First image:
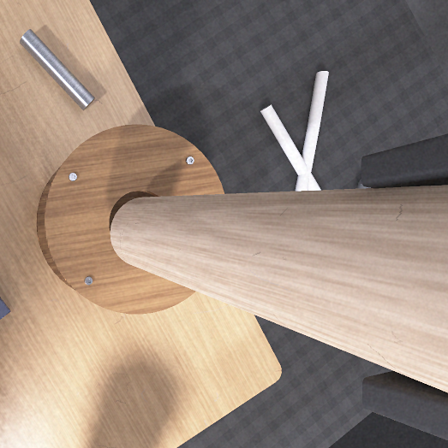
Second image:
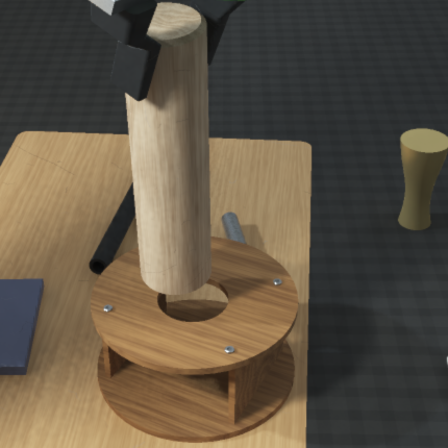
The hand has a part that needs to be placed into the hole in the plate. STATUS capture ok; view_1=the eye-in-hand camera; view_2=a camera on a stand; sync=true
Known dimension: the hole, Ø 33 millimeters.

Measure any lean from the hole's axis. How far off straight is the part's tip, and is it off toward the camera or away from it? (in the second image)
6.0°, away from the camera
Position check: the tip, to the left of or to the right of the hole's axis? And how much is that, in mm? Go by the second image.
7.2 mm left
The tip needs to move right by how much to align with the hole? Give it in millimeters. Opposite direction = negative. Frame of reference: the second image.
7.2
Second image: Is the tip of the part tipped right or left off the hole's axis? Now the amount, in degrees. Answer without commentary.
0.6° right
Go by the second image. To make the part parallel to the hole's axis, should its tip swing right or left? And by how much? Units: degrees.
0.6° left
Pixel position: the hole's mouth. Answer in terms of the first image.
[140, 223]
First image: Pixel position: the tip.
[141, 231]
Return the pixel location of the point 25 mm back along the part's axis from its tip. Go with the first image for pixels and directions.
[168, 236]
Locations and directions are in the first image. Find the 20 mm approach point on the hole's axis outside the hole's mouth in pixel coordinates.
[157, 221]
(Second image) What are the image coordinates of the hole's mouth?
[192, 298]
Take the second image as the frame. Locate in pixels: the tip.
[176, 272]
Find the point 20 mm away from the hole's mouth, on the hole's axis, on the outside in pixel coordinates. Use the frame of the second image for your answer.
[192, 263]
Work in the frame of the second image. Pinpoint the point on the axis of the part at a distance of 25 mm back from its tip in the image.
[174, 231]
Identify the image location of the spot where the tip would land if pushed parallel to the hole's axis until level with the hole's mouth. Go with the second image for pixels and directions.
[177, 299]
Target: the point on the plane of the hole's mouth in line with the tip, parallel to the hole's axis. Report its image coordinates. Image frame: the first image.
[130, 232]
